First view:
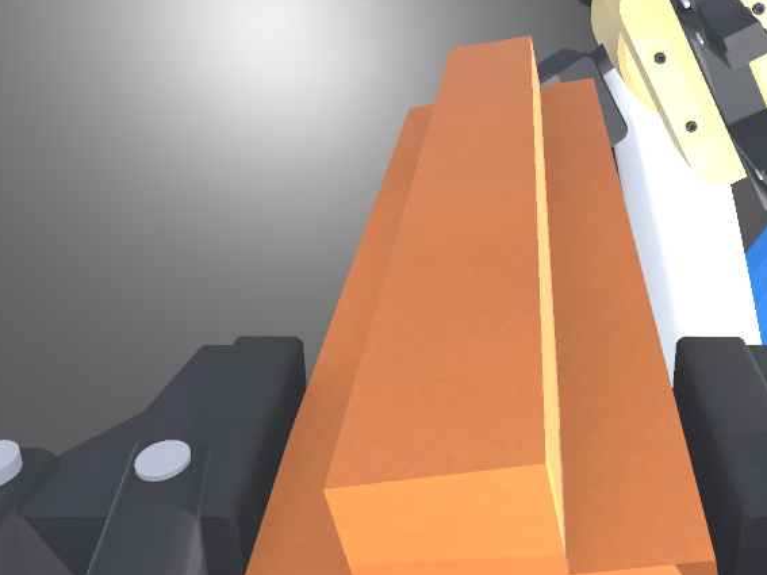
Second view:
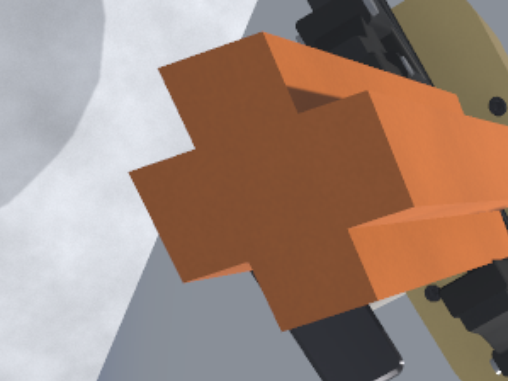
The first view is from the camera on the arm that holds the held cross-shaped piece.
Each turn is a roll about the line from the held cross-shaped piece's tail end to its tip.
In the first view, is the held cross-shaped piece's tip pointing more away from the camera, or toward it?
Away
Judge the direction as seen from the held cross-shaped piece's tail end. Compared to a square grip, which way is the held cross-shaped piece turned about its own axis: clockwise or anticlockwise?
Anticlockwise
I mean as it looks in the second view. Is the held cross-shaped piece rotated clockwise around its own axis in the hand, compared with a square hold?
Yes
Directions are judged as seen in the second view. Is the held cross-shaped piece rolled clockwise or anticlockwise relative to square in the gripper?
Clockwise
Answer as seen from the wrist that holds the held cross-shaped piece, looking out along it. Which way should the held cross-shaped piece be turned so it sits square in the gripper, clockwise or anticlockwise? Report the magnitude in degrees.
11 degrees clockwise
